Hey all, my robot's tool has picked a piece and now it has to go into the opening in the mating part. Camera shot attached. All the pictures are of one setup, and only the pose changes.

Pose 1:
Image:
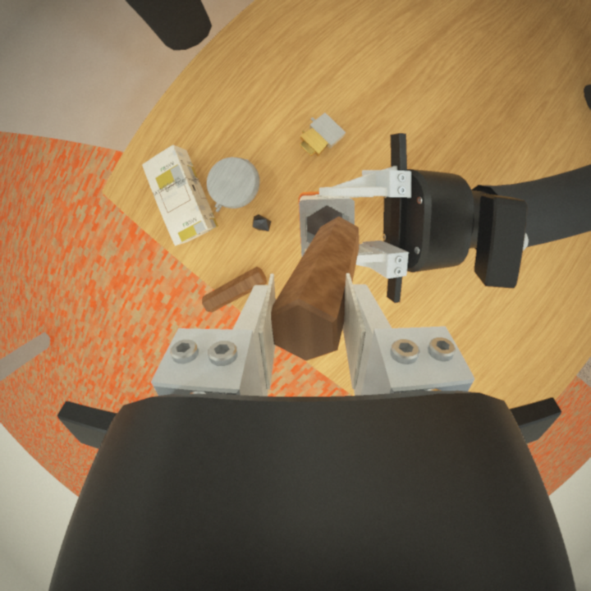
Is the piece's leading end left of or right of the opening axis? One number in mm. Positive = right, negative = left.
7
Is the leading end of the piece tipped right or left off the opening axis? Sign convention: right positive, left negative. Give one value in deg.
13
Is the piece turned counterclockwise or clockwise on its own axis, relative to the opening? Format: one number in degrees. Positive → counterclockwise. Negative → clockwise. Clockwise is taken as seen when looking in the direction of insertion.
2
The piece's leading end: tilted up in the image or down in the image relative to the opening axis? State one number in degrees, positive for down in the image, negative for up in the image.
-8
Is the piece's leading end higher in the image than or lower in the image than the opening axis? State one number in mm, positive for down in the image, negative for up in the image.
3

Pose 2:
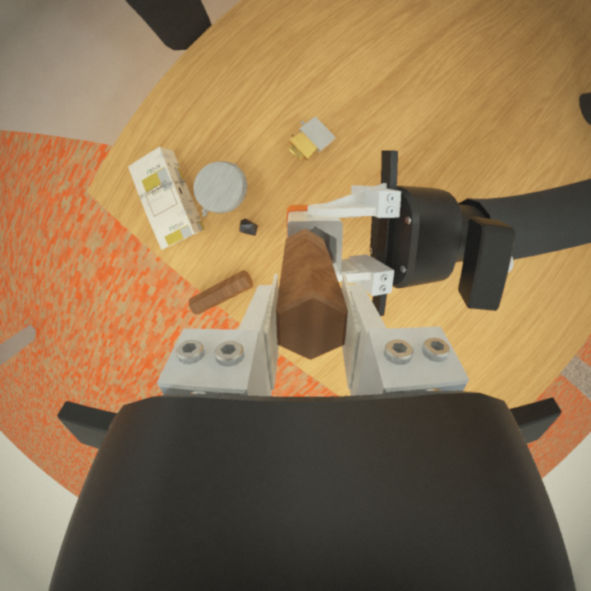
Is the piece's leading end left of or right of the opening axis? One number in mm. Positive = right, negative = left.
-6
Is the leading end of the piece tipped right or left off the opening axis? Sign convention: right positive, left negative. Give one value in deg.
0
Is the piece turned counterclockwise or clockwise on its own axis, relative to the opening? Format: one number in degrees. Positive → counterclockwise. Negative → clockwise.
-2
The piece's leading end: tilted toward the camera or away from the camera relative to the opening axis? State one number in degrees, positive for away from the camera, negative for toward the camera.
1
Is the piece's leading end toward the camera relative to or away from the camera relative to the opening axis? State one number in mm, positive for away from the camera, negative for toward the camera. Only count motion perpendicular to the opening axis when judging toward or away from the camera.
-3

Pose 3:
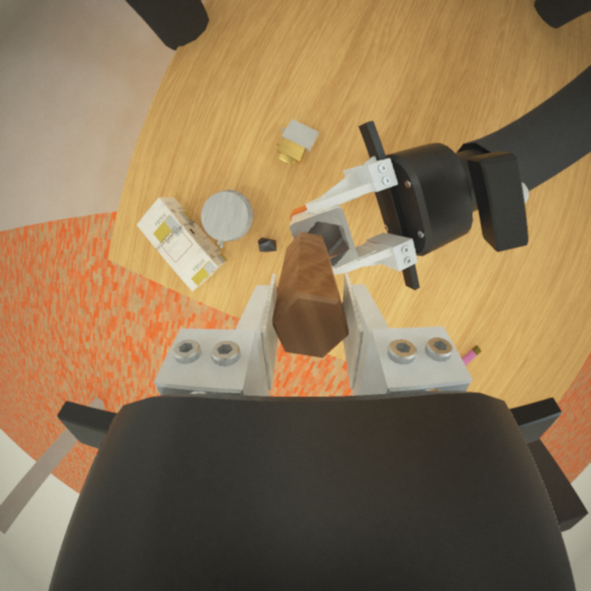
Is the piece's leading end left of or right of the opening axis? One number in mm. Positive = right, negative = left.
-11
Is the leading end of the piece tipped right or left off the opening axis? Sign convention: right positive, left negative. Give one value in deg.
0
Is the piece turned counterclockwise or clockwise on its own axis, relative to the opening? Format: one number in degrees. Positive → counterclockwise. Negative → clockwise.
-1
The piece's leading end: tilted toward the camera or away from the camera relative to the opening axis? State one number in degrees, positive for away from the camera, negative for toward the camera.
0
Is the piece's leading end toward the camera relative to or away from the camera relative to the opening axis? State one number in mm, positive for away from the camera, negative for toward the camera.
2

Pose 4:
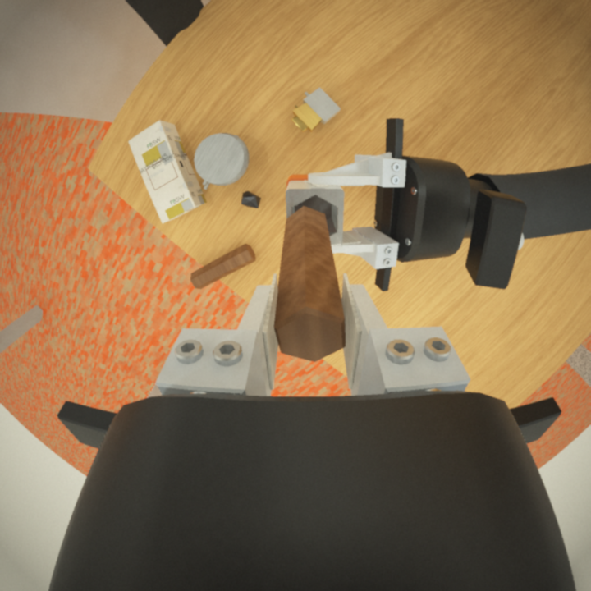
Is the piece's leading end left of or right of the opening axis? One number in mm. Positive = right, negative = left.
-5
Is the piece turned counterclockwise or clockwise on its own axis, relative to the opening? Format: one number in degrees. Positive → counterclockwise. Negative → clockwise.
7
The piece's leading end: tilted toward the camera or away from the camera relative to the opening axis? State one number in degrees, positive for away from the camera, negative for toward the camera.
-6
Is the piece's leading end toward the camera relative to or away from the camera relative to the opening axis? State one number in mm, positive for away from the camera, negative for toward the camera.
3

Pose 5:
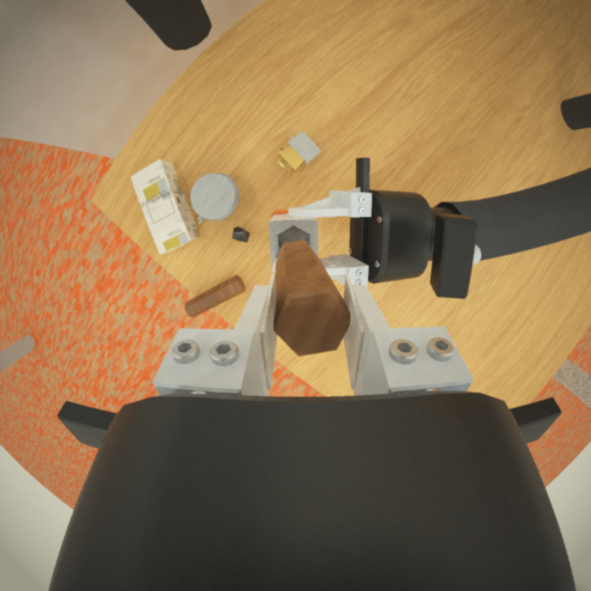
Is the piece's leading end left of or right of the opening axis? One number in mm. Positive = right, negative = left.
1
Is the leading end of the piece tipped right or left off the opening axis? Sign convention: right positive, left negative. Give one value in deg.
-3
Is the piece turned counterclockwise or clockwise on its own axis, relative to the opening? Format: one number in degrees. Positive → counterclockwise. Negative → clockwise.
-23
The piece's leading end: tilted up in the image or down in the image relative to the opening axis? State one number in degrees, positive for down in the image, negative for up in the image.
2
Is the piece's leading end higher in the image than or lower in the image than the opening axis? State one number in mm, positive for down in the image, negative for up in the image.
2
